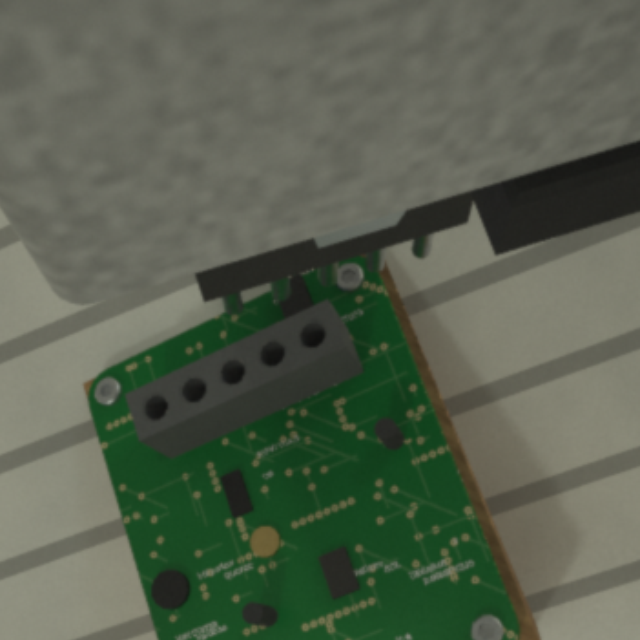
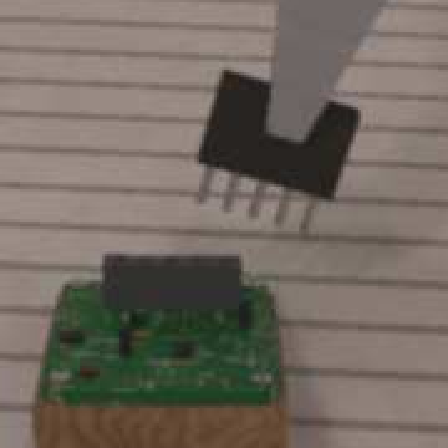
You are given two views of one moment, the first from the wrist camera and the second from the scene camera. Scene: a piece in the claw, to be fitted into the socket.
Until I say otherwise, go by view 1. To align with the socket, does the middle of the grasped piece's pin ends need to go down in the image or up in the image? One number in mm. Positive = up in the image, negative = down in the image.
-9.2
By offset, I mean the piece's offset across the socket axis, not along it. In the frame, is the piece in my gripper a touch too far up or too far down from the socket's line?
up
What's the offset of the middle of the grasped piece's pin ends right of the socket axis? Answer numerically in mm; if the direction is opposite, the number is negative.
+21.8
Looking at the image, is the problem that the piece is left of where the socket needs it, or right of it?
It's right of it.
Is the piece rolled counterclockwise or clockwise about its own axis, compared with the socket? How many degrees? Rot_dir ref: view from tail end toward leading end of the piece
1 degree clockwise
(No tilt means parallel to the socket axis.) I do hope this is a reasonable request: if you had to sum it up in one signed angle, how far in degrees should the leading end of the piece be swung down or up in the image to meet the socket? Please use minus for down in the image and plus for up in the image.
+2°
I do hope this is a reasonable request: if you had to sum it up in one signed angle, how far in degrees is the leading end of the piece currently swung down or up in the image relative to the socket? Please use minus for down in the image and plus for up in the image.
-2°
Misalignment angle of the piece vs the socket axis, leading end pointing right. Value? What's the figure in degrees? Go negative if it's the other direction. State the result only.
-16
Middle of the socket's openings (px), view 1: (231, 371)
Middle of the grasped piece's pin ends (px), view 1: (328, 277)
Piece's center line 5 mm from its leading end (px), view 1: (327, 262)
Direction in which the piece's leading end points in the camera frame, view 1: [-0.01, 0.21, 0.98]
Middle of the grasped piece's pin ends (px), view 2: (251, 217)
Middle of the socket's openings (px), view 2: (172, 260)
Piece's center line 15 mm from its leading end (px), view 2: (266, 170)
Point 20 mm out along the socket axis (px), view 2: (172, 195)
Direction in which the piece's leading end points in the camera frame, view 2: [-0.27, 0.83, 0.48]
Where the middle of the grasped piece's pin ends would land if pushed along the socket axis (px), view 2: (250, 259)
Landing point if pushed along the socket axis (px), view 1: (348, 309)
